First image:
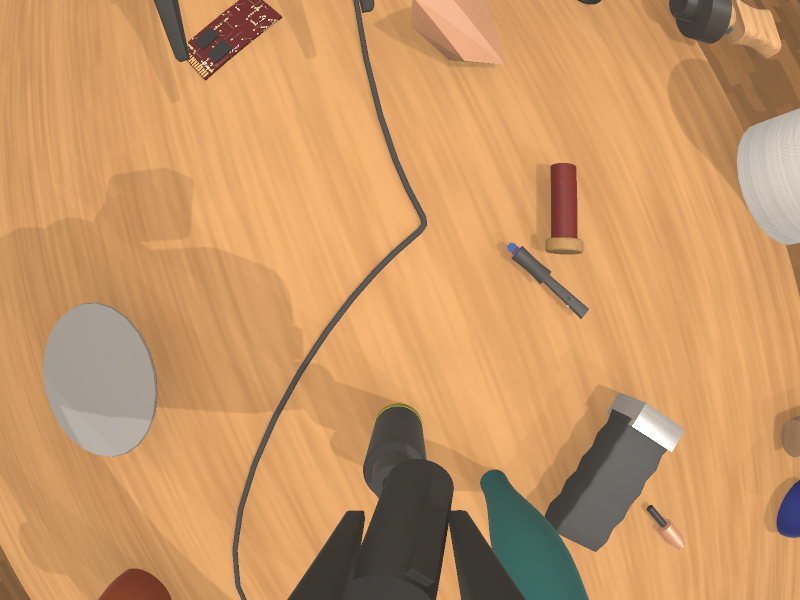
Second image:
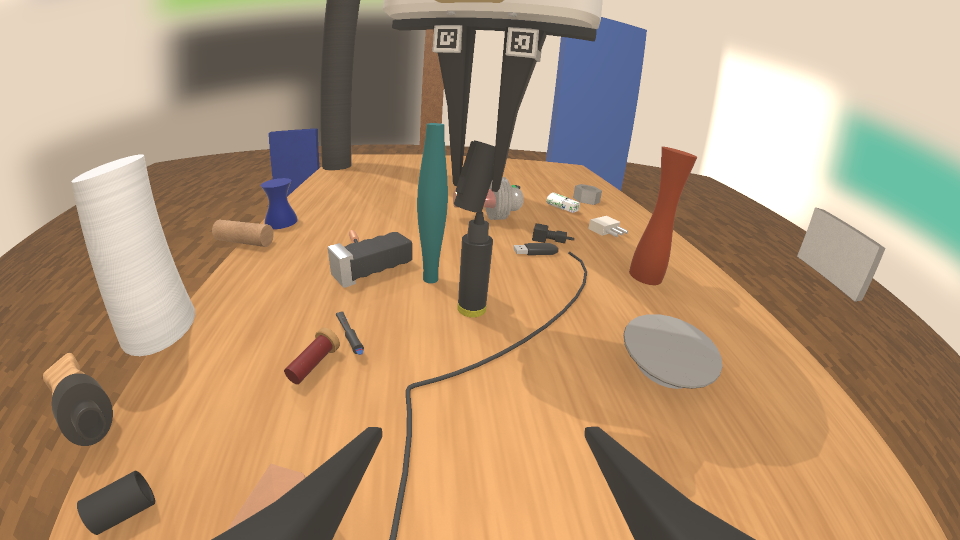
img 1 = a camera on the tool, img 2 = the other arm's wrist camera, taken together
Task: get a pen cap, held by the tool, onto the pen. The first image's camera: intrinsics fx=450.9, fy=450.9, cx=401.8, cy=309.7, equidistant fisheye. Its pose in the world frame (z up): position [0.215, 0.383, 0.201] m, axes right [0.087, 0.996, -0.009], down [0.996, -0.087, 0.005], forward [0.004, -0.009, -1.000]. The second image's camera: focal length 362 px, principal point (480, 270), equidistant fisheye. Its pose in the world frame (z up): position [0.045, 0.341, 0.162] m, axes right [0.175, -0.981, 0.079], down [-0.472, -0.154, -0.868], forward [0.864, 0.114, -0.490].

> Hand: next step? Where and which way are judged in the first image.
Swing the pen cap's rear end 10° right and 14° to the near side, pivoting on its leading end. Shift the pen cap 7 mm left and 4 mm to the far side. Then push it straight on.
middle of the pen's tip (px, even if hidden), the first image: (393, 495)
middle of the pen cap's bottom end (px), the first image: (420, 485)
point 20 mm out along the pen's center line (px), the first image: (391, 526)
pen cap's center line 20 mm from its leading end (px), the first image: (407, 532)
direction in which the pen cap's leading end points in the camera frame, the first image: [0.18, -0.25, 0.95]
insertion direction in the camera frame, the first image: [0.01, 0.00, 1.00]
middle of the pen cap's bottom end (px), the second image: (467, 208)
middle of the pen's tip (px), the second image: (479, 212)
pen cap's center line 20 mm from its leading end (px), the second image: (476, 179)
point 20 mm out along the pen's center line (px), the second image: (482, 183)
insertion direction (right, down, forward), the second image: [-0.08, 0.87, 0.49]
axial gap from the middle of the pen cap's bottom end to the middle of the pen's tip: 3 mm
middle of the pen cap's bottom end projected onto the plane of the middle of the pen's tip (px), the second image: (467, 212)
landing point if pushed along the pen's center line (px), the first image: (419, 482)
